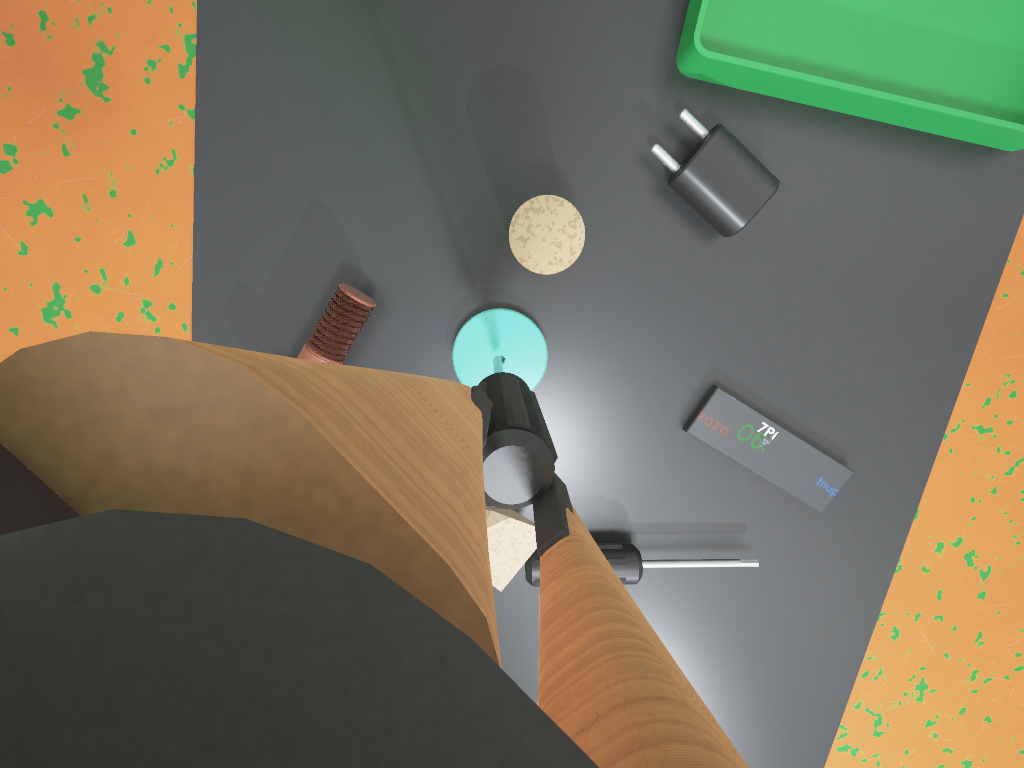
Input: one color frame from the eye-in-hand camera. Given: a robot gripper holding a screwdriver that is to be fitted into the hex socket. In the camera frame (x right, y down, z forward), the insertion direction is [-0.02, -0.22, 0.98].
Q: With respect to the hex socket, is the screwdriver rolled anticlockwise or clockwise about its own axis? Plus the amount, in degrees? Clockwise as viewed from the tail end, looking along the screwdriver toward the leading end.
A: Can't tell exactly from this view: somewhere between 22° clockwise and 6° anticlockwise. A closer look or another angle would help.
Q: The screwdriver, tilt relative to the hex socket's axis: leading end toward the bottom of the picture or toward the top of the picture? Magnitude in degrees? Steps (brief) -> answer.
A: Leading end at [497, 359]
50 mm back along its center line: [500, 386]
If it were straight, that would be at [495, 380]
The difference has a component of 5.5 px toward the bottom of the picture
At about 2.47 px/mm, that's 5.5 / 2.47 = 2.2 mm
Its tail end leans asin(2.2 / 50) = 3° that way, so its leading end points toward the top of the picture
Answer: up, 3°
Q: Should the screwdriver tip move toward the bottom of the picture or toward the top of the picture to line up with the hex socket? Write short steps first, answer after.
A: Leading end at [497, 359], hex socket at [500, 359]
Gap along the axis ≈ 10.2 mm
Pushed straight in, it lands at [497, 356]
Its miss has a component of 3.5 px toward the top of the picture
Scale that way ≈ 1.92 px/mm
Offset = 3.5 / 1.92 = 1.8 mm
Answer: down
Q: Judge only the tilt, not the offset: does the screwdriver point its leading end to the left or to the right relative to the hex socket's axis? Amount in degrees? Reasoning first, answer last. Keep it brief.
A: Leading end at [497, 359]
50 mm back along its center line: [500, 386]
If it were straight, that would be at [495, 380]
The difference has a component of 4.8 px to the right
At about 2.53 px/mm, that's 4.8 / 2.53 = 1.9 mm
Its tail end leans asin(1.9 / 50) = 2° that way, so its leading end points to the left
Answer: left, 2°
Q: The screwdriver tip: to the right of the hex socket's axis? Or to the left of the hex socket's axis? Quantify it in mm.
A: left, 1.7 mm
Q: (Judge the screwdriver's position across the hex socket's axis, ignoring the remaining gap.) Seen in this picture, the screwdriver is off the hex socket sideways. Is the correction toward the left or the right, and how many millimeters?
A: Toward the right, 1.7 mm
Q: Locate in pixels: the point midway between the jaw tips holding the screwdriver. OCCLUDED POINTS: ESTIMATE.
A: [511, 445]
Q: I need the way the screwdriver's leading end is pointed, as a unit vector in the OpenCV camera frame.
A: [-0.06, -0.26, 0.96]
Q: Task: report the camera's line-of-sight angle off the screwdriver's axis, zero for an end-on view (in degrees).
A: 12°
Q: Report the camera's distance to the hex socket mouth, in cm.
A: 25.3 cm
